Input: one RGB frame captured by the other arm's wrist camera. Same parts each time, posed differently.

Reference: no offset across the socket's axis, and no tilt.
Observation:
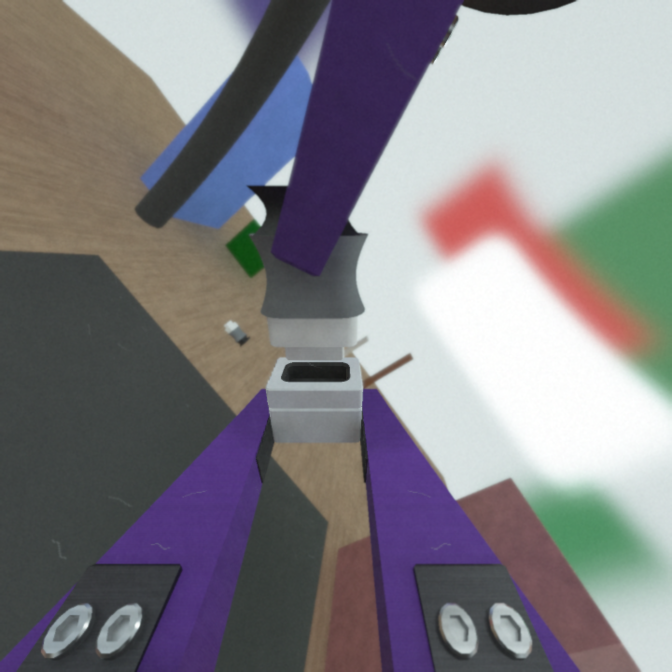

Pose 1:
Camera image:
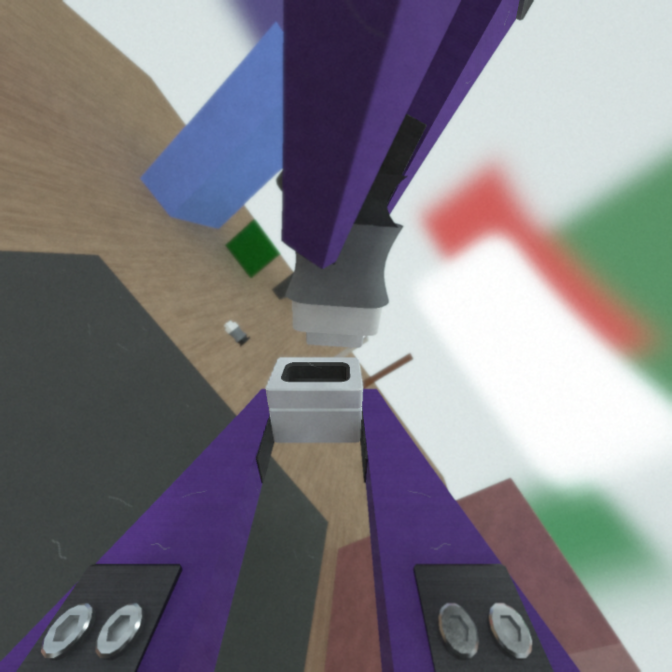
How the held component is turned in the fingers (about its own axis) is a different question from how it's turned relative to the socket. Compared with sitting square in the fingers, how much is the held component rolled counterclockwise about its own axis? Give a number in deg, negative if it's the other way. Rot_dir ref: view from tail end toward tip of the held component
26
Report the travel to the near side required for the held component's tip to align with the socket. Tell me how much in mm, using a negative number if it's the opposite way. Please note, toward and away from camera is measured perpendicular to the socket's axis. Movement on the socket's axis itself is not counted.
2.9
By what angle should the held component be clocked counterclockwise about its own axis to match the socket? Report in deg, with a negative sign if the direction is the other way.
0
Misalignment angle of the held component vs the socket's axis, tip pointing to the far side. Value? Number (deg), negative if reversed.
5
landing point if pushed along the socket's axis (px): (334, 366)

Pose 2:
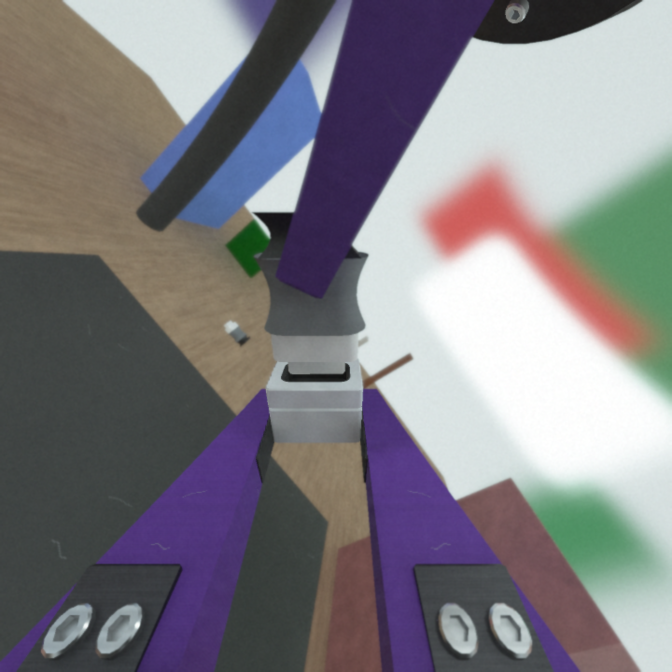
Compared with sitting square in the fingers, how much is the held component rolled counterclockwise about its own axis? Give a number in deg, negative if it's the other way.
0
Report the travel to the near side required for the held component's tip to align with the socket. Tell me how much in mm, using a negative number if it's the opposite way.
0.1
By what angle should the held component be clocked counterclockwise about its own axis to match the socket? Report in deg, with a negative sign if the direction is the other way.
0
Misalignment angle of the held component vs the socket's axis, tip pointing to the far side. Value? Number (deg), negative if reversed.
0
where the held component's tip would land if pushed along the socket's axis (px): (317, 371)

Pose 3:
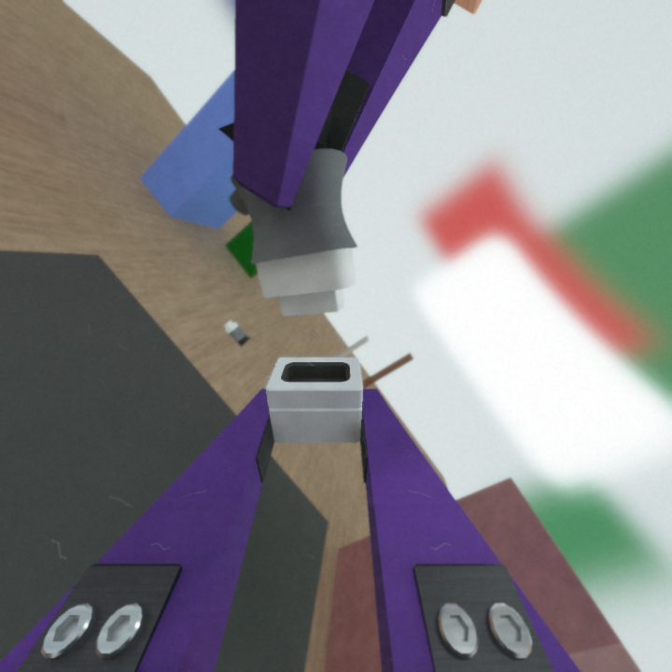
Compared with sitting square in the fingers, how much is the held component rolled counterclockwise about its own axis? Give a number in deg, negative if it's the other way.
0
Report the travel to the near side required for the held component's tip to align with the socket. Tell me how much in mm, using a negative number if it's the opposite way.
-0.3
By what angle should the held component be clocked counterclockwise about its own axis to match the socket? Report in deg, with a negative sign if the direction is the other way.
17
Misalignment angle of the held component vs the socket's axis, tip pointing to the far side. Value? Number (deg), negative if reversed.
-9
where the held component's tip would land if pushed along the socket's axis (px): (316, 371)

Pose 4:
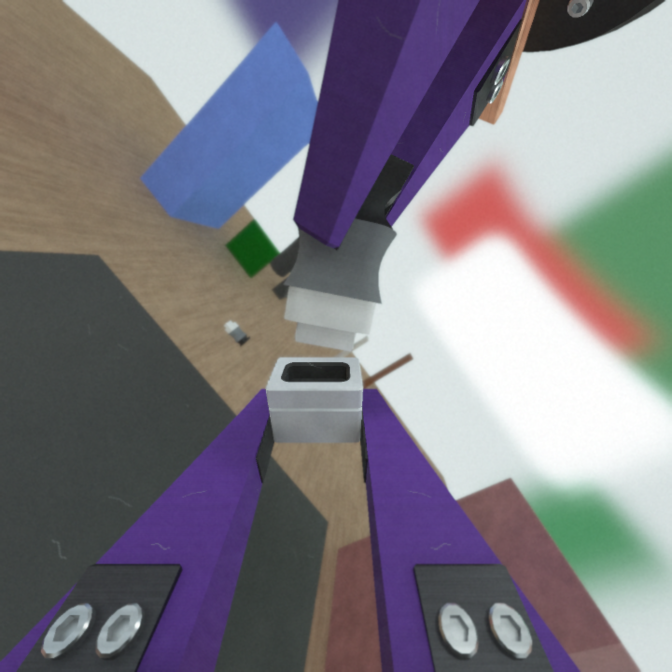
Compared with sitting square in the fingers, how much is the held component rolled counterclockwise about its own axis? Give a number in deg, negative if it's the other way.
25
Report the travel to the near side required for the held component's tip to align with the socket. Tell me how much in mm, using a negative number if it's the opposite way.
-0.4
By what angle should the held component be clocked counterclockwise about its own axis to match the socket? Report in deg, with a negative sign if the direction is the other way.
-1
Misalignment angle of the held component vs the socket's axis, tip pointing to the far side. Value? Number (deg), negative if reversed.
-16
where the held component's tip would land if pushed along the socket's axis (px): (324, 371)

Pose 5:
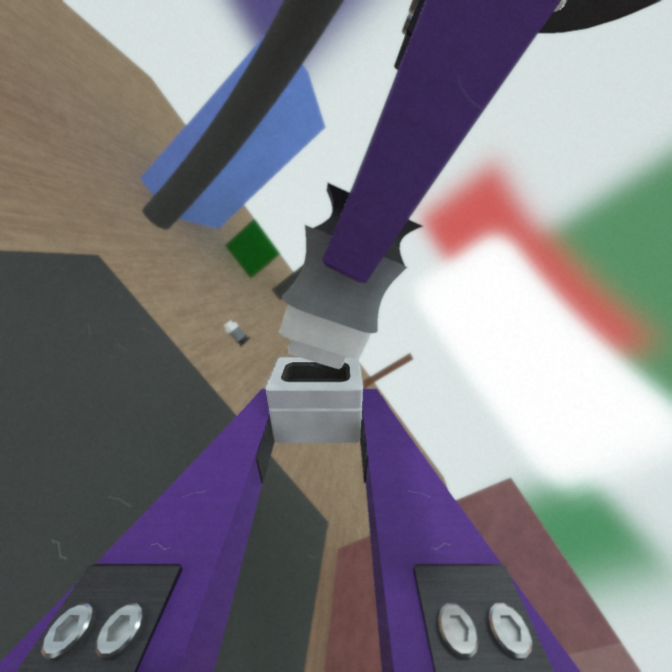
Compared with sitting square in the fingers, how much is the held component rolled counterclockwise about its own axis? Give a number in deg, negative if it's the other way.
3
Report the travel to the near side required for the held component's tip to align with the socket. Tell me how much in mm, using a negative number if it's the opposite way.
0.2
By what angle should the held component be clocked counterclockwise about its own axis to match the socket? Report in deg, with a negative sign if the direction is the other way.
-3
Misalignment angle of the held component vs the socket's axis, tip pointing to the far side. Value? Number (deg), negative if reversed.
-2
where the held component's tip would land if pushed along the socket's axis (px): (315, 371)

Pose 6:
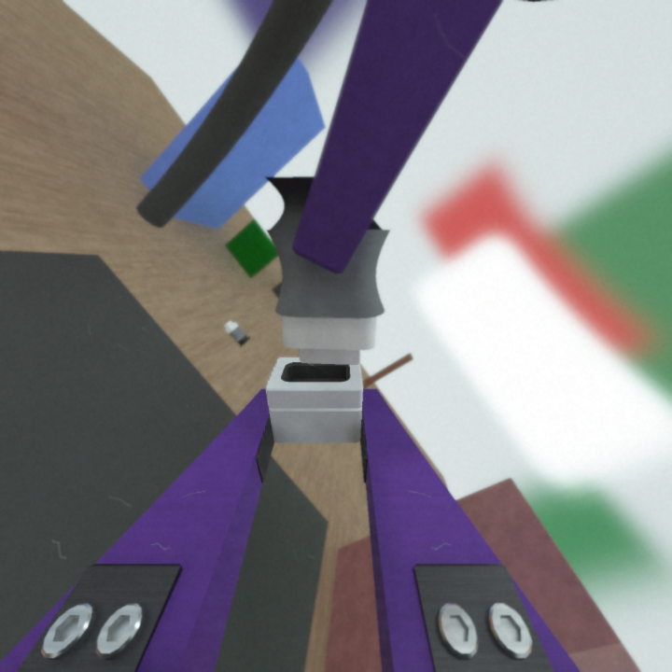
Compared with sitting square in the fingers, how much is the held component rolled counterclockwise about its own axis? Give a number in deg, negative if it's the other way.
-4
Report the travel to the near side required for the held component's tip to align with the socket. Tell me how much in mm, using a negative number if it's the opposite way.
-4.7
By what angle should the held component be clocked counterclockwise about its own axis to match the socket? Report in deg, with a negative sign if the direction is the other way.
4
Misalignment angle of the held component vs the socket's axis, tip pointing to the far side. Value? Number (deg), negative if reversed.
-3
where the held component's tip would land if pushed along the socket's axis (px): (331, 378)

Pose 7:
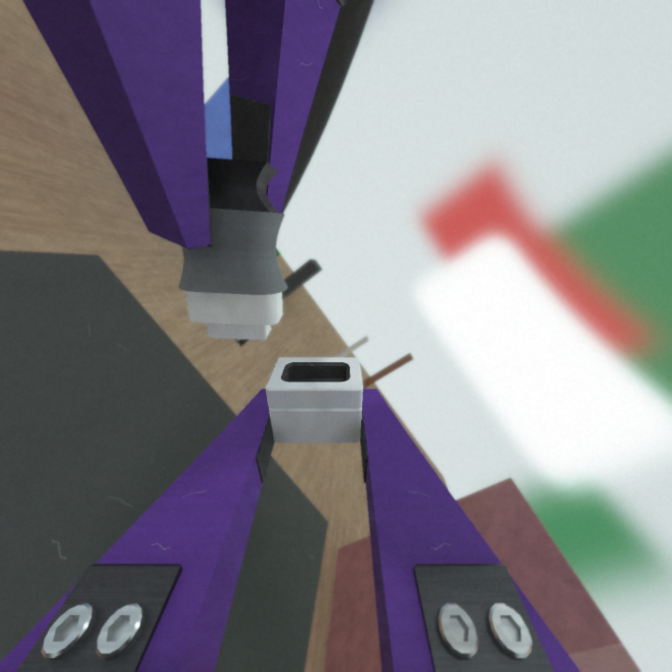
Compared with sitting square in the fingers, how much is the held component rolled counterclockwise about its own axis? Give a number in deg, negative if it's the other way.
24
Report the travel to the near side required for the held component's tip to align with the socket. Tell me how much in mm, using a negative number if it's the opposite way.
9.9
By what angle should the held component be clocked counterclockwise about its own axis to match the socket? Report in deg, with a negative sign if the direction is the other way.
-2
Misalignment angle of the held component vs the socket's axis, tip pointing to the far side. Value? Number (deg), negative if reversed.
0
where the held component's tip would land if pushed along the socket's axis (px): (247, 365)
